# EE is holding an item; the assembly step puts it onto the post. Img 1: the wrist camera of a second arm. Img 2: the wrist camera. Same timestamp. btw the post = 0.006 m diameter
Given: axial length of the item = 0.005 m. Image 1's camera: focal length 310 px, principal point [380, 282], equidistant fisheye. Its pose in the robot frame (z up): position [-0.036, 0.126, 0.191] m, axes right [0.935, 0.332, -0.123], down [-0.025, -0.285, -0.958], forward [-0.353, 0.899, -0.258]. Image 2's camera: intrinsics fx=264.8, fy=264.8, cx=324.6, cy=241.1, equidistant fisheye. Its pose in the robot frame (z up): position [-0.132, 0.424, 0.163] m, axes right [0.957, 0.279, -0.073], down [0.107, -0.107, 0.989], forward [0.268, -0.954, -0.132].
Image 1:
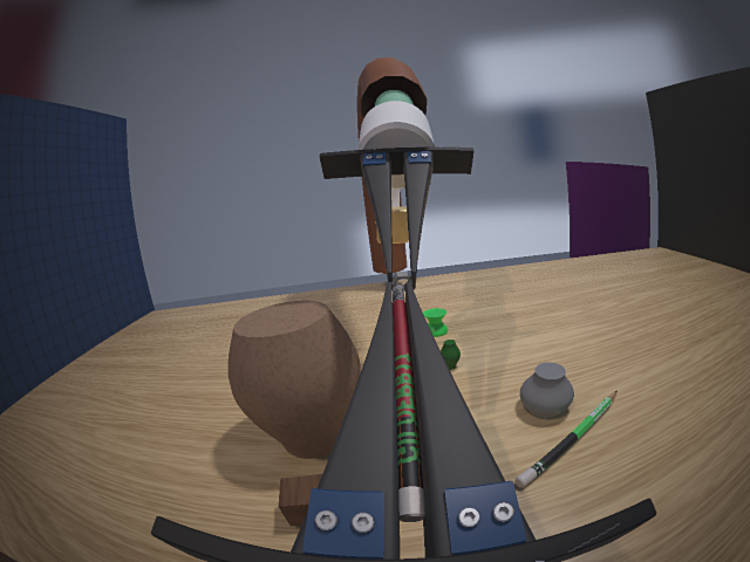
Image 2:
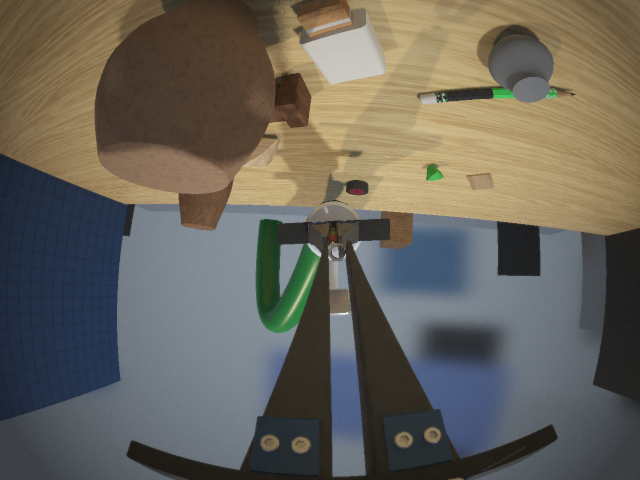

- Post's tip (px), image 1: [398, 290]
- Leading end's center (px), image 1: [402, 284]
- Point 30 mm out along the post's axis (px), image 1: [396, 264]
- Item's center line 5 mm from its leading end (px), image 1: [401, 279]
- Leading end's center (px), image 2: [337, 251]
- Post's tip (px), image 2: [332, 248]
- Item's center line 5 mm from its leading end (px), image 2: [336, 253]
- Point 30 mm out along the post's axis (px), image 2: [332, 257]
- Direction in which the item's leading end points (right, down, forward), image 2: [0.13, -0.14, 0.98]
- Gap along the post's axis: 4 mm
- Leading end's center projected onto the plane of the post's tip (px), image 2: [337, 250]
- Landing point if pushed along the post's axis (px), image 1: [403, 288]
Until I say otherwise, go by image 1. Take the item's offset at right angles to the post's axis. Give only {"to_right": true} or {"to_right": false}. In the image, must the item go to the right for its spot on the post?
{"to_right": false}
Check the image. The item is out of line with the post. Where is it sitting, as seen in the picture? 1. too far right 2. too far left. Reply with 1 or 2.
1
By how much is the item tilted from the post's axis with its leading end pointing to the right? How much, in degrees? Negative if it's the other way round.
5
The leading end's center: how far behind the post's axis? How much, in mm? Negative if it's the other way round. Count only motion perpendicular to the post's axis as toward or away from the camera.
-1
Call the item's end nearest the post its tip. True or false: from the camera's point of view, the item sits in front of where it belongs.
True
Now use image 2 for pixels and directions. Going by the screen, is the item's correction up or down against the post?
The correction is up on the screen.
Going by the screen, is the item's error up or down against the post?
The error is down on the screen.
